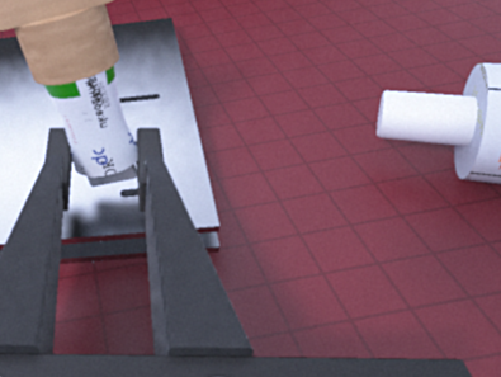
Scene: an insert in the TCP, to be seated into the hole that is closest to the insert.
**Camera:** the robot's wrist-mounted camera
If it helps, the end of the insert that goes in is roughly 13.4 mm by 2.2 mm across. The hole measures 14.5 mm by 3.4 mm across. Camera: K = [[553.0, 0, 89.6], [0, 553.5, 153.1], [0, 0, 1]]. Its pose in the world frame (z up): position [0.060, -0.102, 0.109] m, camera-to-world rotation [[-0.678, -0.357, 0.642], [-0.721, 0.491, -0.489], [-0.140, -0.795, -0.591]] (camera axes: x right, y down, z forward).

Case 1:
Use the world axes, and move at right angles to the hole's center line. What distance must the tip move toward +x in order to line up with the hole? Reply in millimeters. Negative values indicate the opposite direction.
-6.8
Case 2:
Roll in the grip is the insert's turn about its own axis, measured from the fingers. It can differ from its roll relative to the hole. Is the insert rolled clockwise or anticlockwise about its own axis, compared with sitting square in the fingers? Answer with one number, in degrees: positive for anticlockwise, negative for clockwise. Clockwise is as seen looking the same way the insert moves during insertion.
0.0
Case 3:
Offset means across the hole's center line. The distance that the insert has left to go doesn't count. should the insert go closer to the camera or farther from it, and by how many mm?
closer to the camera, 1.6 mm
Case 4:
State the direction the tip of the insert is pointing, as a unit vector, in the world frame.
[-0.09, -0.10, -0.99]
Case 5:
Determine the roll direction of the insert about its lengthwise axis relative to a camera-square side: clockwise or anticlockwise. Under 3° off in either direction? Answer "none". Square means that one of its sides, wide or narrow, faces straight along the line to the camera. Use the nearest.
Clockwise
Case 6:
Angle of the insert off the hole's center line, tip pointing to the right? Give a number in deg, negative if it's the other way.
7.8
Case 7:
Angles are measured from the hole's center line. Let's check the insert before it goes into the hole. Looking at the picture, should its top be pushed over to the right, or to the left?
Right
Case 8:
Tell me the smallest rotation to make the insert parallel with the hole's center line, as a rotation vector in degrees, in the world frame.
[6, -5, 0]
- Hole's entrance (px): [146, 191]
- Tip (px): [113, 180]
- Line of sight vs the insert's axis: 51.6°
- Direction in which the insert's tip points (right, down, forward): [0.27, 0.77, 0.57]
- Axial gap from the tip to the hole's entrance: 3.9 mm
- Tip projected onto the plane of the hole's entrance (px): [115, 191]
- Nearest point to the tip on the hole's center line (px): [145, 180]
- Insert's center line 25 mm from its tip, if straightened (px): [102, 102]
